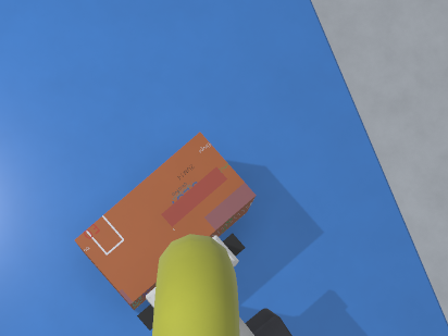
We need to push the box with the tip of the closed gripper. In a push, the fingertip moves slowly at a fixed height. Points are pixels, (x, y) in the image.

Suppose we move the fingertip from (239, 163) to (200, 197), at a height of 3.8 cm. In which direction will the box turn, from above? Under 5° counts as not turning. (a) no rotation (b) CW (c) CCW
a
